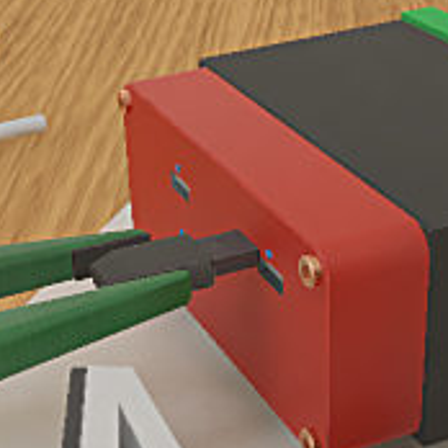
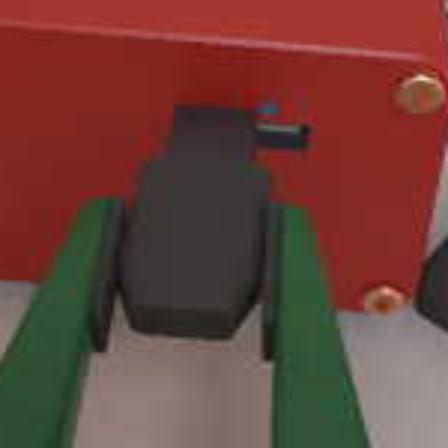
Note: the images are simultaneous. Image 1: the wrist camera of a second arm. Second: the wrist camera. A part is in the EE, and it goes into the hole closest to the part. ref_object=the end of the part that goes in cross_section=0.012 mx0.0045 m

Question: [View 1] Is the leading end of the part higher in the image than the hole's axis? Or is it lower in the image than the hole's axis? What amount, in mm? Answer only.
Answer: 7.2 mm higher

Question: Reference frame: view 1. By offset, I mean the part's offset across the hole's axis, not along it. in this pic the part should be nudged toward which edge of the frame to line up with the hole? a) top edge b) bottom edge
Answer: b

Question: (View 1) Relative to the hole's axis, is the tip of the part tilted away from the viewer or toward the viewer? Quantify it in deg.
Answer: 1° toward

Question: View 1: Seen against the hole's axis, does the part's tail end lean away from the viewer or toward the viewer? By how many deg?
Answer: 1° away

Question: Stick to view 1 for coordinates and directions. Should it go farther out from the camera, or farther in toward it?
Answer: Farther in toward the camera, 4.1 mm.

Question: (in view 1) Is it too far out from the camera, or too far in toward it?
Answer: Too far out from the camera, 4.1 mm.

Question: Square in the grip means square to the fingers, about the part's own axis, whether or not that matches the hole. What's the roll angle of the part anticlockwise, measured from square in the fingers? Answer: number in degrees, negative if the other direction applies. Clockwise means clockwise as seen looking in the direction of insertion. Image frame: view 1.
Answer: 0
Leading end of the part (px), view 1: [249, 246]
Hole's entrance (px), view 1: [270, 274]
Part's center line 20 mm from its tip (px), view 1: [167, 267]
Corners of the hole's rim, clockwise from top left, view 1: [257, 252], [282, 276], [282, 297], [258, 272]
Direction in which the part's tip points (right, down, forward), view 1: [0.94, -0.23, 0.26]
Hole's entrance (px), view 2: [266, 135]
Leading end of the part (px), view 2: [217, 117]
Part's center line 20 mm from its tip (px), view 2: [198, 221]
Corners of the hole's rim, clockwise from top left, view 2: [224, 118], [310, 126], [307, 152], [223, 144]
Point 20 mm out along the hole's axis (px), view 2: [257, 238]
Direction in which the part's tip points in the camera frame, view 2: [0.09, -0.57, 0.82]
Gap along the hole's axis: 1.6 mm
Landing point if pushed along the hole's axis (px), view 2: [218, 110]
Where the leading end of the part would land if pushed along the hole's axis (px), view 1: [255, 245]
